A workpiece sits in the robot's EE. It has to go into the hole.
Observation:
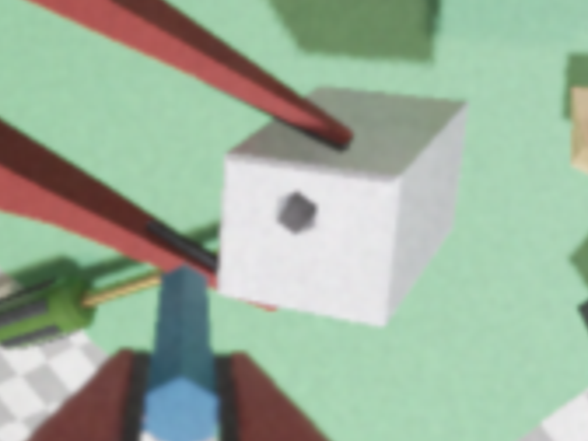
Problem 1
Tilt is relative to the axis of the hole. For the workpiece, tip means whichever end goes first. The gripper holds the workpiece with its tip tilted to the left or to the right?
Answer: The tip is tilted to the left.
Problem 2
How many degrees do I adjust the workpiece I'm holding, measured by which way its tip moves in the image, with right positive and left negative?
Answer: 22°
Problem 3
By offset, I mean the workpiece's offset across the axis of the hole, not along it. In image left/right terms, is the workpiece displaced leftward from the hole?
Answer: Yes
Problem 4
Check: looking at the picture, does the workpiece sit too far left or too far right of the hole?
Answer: Too far left
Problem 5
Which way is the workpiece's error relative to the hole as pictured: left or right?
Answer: Left
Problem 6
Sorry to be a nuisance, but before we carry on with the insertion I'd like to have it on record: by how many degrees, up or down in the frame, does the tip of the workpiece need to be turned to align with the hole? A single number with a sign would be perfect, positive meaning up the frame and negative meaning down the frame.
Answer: +11°
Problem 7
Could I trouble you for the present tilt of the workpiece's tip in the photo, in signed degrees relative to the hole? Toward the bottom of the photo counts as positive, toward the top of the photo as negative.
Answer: +11°
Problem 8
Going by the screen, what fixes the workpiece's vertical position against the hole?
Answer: Bring it lower
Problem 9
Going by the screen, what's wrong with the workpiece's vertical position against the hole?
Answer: It's high
